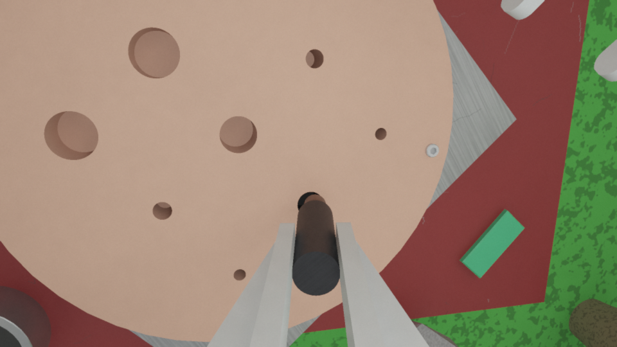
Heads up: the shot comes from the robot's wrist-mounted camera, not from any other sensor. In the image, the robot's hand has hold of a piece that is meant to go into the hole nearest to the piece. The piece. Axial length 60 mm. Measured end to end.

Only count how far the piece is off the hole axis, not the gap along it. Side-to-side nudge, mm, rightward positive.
-2 mm

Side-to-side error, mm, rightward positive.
2 mm

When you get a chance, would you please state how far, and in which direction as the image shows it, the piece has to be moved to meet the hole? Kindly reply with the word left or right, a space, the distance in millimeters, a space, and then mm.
left 2 mm

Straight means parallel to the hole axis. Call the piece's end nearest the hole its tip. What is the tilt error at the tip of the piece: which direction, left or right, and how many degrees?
Right, 13.9°

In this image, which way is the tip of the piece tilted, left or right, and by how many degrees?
Right, 13.9 degrees
